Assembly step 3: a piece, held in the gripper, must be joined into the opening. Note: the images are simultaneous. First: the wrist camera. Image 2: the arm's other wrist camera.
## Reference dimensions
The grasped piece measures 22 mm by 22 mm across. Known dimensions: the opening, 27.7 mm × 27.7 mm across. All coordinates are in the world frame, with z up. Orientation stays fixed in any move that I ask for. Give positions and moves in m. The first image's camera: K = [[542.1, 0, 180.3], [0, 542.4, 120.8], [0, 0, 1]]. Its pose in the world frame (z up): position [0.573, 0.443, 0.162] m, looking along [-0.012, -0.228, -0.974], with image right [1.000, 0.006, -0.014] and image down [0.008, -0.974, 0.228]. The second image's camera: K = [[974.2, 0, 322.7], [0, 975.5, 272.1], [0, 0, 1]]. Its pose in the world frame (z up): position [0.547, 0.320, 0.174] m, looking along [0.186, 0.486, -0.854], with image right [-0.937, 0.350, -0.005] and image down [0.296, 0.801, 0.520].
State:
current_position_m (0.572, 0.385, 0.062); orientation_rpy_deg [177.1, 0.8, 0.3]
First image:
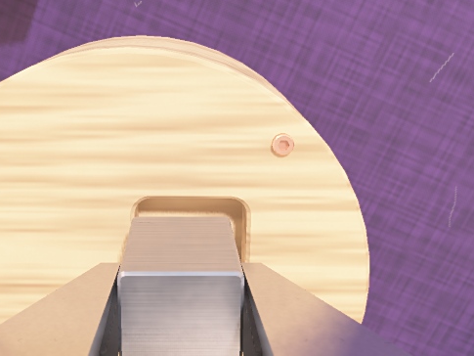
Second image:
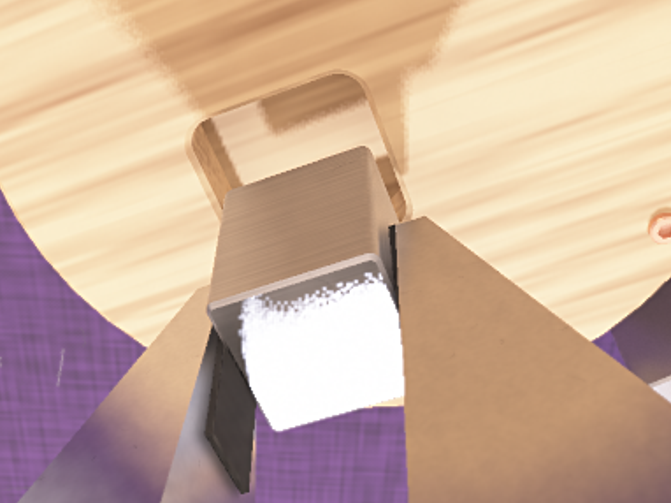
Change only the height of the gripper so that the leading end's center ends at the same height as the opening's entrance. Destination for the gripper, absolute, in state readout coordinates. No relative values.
(0.572, 0.385, 0.050)
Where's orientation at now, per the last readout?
[177.1, 0.8, 0.3]
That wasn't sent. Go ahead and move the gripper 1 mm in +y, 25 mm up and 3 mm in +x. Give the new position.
(0.575, 0.386, 0.087)
